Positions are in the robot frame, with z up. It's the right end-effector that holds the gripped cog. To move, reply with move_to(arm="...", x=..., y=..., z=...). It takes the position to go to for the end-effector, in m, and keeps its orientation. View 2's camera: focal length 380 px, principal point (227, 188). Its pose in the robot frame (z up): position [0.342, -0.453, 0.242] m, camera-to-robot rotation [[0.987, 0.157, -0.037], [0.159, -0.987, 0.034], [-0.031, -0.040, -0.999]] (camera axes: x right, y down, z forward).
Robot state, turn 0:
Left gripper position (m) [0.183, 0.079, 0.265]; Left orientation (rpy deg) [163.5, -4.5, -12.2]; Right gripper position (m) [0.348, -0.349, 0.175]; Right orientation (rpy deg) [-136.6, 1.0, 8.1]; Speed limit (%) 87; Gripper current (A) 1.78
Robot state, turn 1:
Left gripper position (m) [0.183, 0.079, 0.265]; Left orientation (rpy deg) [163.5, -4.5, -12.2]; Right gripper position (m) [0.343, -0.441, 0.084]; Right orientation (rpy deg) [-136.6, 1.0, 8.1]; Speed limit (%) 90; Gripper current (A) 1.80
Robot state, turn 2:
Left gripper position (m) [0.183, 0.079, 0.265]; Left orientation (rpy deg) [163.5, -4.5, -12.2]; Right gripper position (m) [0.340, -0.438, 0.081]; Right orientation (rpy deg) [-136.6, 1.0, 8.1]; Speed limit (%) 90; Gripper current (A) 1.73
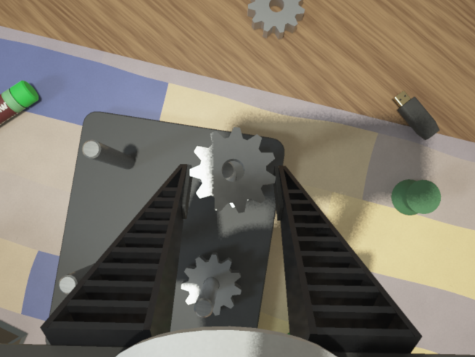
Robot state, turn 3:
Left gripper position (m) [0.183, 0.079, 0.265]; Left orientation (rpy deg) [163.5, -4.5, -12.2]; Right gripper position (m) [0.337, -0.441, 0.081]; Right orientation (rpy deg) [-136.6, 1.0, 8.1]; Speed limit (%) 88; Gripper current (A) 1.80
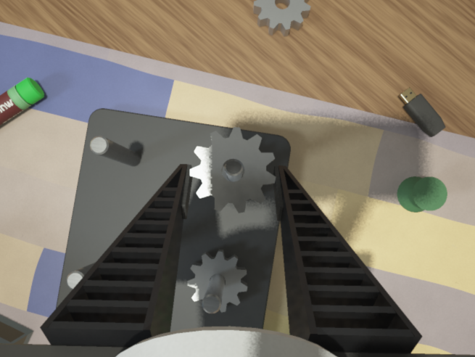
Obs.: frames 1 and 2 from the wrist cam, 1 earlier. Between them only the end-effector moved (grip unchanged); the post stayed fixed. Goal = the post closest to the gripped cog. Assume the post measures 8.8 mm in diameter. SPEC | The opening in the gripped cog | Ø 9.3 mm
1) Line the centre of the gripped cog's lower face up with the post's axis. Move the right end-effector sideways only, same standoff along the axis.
move_to(arm="right", x=0.337, y=-0.438, z=0.081)
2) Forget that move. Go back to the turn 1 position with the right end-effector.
move_to(arm="right", x=0.343, y=-0.441, z=0.084)
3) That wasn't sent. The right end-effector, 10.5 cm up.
move_to(arm="right", x=0.337, y=-0.441, z=0.186)
